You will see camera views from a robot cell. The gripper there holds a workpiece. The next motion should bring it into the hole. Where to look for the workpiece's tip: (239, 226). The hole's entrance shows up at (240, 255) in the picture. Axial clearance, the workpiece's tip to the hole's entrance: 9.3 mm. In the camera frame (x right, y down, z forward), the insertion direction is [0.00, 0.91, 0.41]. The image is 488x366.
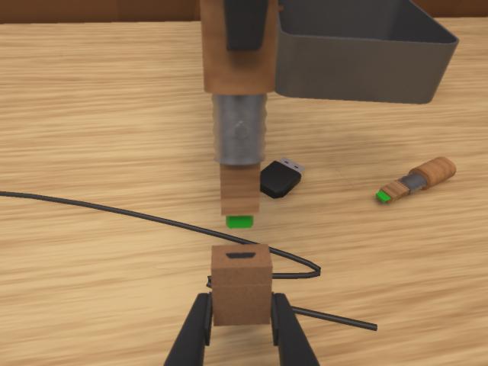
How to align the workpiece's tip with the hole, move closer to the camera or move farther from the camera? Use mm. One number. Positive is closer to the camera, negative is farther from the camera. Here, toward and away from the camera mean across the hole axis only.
2.2

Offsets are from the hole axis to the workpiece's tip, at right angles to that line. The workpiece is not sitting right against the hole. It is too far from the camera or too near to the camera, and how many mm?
Too far from the camera, by 2.2 mm.

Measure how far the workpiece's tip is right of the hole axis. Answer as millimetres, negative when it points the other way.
-0.3

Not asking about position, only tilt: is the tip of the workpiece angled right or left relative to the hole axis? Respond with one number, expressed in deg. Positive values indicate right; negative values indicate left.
0

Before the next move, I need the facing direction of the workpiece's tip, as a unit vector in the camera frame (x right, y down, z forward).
[0.00, 0.91, 0.41]

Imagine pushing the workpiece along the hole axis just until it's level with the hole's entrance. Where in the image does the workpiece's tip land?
(239, 251)

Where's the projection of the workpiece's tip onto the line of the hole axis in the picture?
(240, 230)
